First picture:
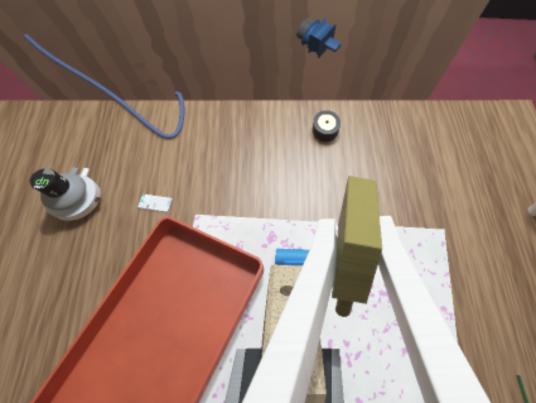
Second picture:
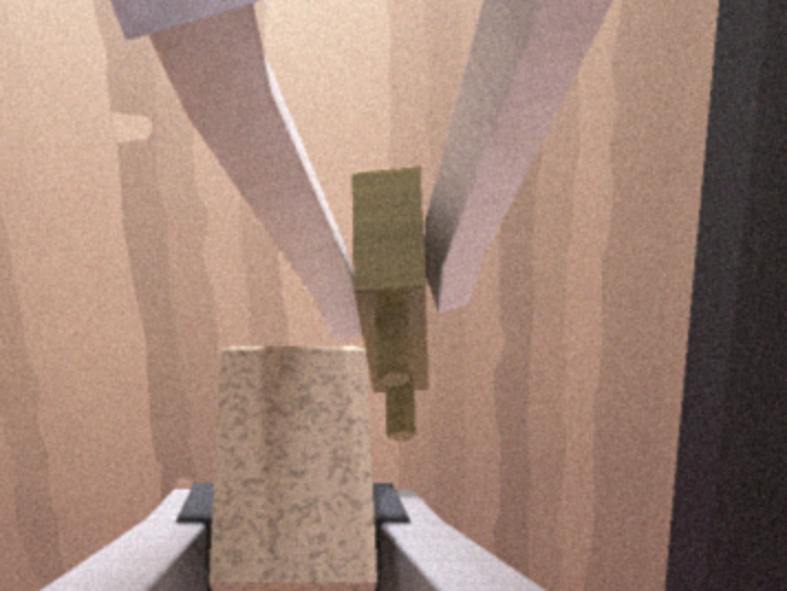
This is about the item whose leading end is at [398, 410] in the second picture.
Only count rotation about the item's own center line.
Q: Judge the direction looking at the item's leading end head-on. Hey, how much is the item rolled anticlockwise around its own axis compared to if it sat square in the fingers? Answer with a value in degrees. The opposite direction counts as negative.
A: 2
